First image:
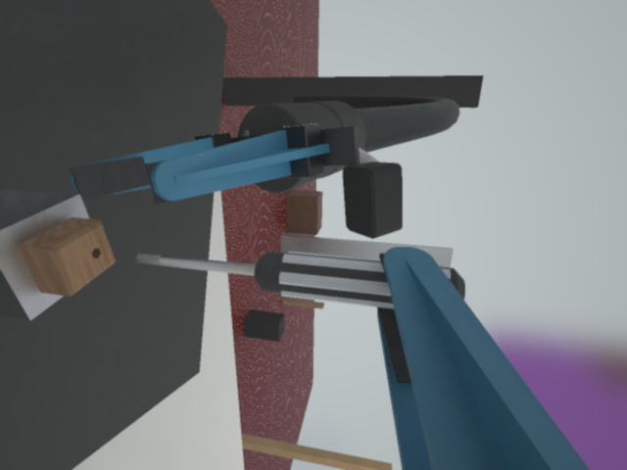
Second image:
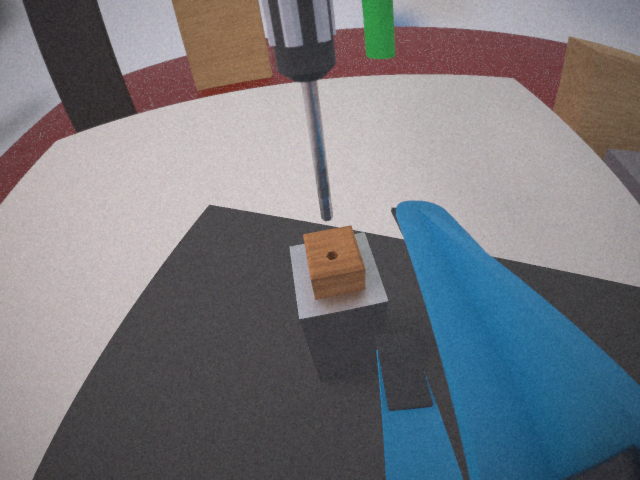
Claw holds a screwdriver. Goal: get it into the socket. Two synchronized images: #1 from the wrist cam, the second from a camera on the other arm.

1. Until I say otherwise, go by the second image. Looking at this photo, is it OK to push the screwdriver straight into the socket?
Yes. It's lined up and straight, so slide it straight in.
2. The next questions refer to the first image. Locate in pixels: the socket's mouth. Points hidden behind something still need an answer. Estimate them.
(96, 253)
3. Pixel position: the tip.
(138, 258)
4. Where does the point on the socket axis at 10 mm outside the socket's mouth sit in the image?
(118, 255)
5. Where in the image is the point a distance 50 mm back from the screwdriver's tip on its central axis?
(264, 270)
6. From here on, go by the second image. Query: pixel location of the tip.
(327, 218)
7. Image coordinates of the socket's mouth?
(332, 255)
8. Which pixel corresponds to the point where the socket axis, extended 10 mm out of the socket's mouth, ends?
(329, 237)
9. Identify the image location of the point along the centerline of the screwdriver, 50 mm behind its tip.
(307, 69)
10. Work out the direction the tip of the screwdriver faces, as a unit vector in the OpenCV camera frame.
[0.11, 0.68, 0.72]
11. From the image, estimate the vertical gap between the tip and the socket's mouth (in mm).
19 mm
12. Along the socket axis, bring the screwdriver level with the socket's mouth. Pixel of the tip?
(332, 255)
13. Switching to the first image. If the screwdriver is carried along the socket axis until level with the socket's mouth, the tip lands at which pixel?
(96, 253)
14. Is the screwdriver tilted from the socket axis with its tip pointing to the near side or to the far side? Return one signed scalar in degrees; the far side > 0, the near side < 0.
0
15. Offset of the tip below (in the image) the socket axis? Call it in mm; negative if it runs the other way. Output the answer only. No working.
0
